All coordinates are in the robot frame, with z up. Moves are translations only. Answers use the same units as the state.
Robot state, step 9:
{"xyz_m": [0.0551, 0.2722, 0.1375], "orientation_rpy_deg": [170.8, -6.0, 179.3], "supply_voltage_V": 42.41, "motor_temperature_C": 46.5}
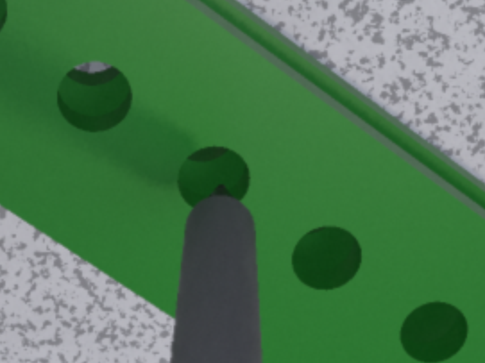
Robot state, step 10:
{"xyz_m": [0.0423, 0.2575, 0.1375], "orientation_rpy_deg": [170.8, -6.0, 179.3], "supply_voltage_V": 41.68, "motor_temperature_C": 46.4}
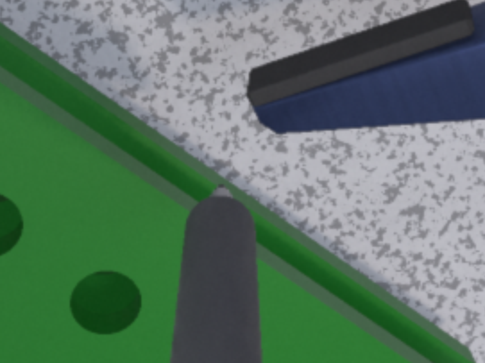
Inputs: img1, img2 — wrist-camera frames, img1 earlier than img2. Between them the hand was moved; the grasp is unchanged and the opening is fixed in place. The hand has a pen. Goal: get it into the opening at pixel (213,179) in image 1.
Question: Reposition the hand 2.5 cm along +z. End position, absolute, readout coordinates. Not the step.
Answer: [0.0423, 0.2575, 0.1625]
